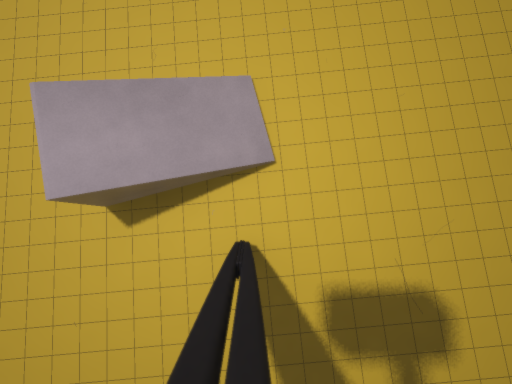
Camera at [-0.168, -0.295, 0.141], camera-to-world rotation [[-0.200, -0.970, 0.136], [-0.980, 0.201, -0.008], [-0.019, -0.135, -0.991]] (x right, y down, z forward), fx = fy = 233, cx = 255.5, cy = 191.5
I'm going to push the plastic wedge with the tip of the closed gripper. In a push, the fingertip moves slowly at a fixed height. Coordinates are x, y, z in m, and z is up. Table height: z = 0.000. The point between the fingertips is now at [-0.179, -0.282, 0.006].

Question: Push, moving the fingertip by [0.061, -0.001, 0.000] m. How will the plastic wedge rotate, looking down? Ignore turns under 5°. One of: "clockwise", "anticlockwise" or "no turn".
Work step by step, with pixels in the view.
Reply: The push goes from [242, 247] to [225, 145].
In the view, it goes mostly up.
The center of mass is at [146, 138]. Projected to the push's height, it's at [152, 143].
The push's line passes right of the center of mass.
Pushing up, right of the center of mass, turns it counterclockwise.
Answer: anticlockwise
